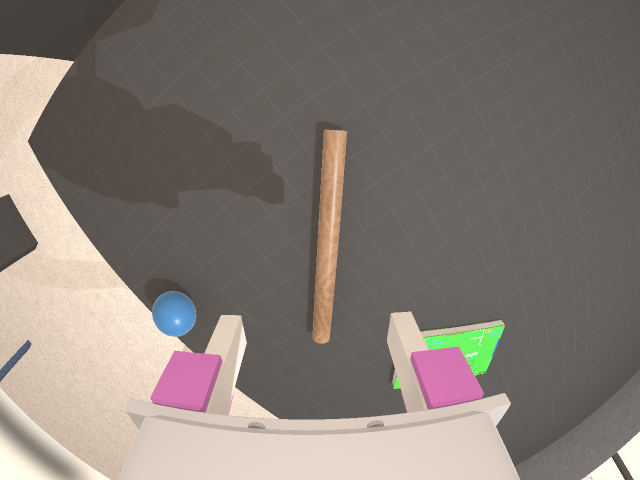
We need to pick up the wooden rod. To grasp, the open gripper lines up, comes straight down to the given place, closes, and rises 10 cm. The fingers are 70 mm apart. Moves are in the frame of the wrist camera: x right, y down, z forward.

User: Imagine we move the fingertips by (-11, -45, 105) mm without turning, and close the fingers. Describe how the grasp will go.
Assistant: It's held firmly, and lifts cleanly.
